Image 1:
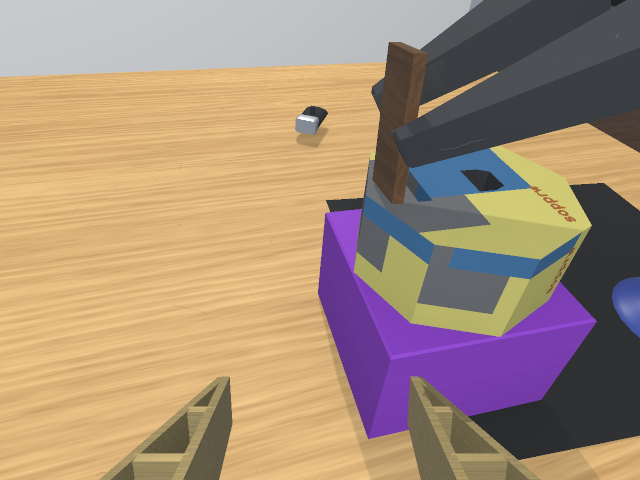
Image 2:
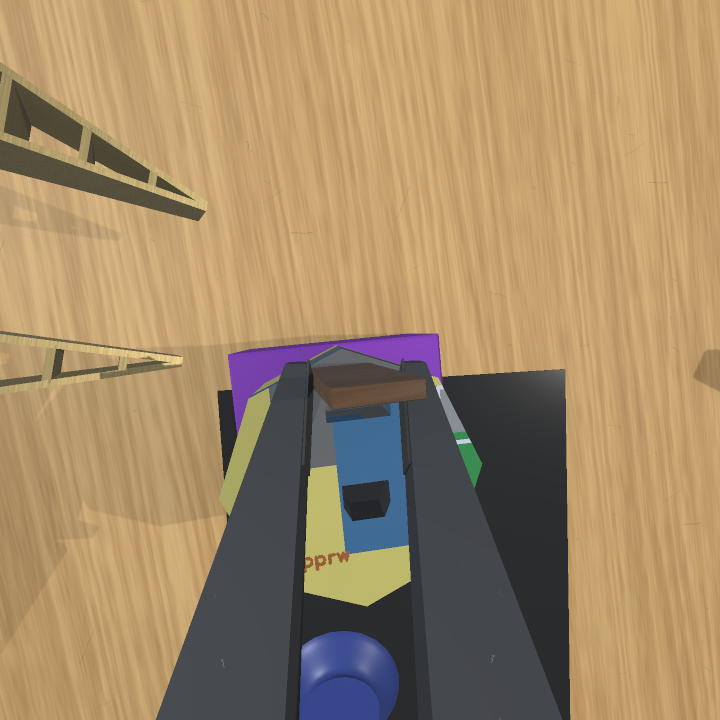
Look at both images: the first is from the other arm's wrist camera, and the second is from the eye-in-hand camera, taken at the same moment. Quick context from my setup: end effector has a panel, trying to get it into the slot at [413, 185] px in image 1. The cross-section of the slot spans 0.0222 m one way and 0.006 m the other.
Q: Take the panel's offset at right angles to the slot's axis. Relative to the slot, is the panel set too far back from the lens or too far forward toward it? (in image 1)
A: Too far forward toward the lens, 12 mm.
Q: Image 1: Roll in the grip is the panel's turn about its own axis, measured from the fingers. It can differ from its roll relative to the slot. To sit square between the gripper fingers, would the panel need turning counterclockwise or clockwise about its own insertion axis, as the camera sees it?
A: Clockwise
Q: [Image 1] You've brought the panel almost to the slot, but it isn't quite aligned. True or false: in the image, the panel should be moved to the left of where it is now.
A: False
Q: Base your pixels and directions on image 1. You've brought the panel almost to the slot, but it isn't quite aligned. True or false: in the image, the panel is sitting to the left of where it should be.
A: True
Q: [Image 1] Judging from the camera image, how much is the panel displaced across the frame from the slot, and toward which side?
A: 10 mm toward the left
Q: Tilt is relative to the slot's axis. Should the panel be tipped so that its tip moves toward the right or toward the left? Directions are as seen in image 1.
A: Its tip should move toward the left.
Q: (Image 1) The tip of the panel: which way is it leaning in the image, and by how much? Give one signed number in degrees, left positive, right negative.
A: -3°
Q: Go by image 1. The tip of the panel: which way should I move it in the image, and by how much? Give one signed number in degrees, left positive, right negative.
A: 3°
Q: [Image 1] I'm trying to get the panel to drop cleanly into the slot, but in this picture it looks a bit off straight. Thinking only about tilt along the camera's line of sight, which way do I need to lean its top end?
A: Toward the camera
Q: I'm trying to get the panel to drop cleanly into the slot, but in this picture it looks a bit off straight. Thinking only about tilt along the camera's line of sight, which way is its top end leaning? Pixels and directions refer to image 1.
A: Away from the camera
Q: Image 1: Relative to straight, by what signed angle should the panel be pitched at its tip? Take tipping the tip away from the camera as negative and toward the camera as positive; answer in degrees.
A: -6°
